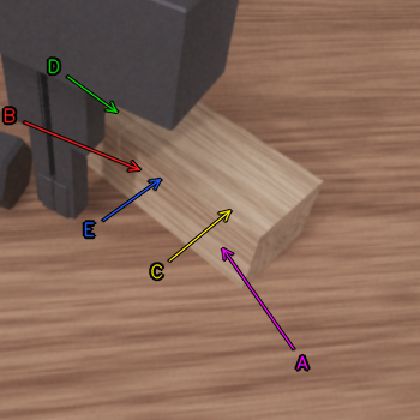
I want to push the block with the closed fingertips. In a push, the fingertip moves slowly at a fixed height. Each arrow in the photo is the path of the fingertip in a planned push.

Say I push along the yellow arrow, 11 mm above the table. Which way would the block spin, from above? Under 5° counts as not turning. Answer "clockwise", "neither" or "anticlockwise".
anticlockwise
